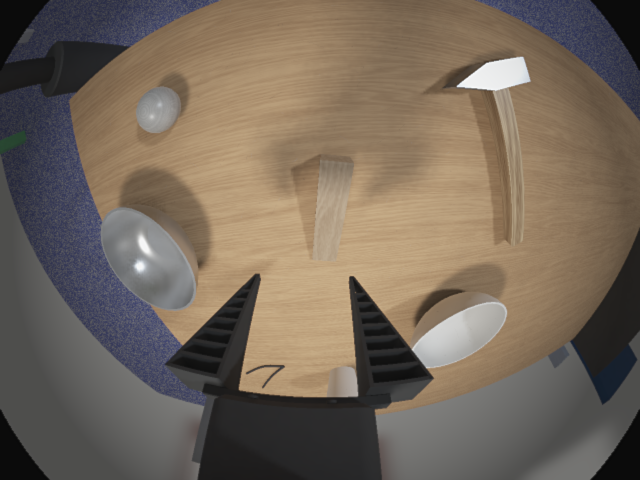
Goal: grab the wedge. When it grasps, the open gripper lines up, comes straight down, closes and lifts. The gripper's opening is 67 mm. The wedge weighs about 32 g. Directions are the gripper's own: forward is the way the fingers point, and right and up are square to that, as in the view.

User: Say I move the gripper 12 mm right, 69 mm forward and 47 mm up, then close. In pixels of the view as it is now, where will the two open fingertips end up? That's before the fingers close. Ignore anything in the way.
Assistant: (284, 187) and (358, 188)

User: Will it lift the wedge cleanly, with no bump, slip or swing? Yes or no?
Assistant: Yes
